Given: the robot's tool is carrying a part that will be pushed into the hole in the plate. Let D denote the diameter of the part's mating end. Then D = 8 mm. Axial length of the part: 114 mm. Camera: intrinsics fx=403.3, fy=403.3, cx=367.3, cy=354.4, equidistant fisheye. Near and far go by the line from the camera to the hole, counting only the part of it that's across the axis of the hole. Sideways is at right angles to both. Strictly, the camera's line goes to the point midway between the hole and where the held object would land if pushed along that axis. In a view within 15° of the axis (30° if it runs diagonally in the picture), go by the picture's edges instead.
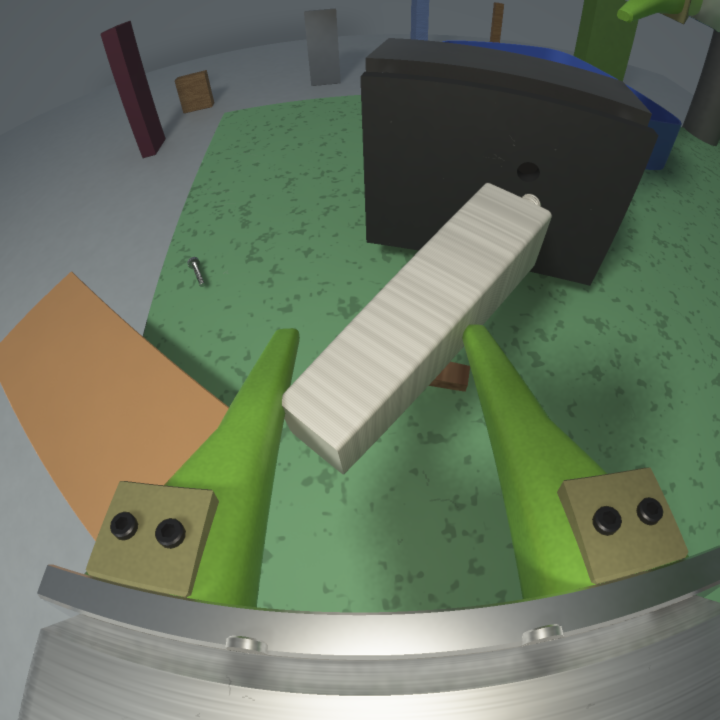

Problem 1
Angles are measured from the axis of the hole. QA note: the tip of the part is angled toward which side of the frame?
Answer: Right
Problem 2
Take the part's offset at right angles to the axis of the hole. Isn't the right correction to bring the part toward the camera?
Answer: Yes
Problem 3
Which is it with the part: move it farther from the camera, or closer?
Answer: Move it closer to the camera, 2.0 mm.
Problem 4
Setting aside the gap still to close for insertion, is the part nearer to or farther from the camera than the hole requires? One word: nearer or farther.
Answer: farther
